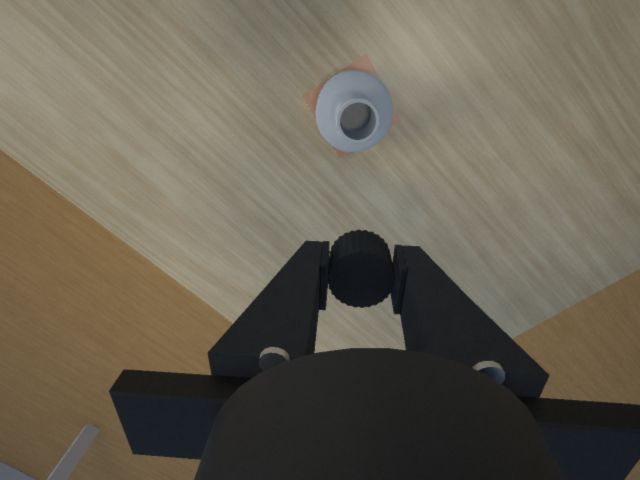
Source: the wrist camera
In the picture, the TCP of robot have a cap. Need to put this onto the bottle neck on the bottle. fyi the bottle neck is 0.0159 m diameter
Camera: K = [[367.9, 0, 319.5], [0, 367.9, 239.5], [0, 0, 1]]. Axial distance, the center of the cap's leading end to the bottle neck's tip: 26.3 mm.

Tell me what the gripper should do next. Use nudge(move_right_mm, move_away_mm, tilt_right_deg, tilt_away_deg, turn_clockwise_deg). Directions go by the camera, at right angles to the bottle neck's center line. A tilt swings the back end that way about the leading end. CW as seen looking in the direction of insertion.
nudge(9.8, -39.9, 3, -2, 0)
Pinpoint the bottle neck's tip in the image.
[357, 121]
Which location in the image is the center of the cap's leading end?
[359, 256]
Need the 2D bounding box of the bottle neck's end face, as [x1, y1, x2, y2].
[336, 98, 379, 143]
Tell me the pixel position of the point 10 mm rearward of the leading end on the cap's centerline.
[360, 272]
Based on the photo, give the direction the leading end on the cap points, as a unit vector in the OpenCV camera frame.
[0.07, -0.47, 0.88]
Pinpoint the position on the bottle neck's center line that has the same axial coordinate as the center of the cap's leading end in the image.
[363, 134]
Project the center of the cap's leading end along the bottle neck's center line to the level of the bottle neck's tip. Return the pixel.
[355, 225]
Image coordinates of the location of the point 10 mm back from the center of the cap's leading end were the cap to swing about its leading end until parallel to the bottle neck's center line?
[361, 271]
